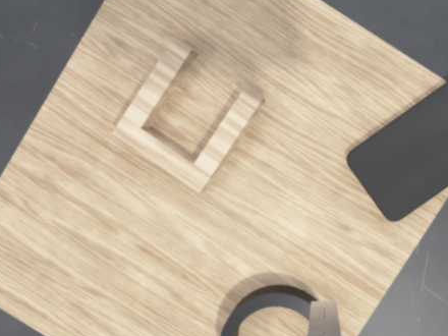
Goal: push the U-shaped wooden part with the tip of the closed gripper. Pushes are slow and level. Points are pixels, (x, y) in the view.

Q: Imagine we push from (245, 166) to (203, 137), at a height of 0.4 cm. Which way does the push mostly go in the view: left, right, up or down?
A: left

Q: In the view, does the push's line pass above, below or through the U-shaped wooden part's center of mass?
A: Through it

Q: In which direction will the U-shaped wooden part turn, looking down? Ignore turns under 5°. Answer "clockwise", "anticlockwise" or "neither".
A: neither
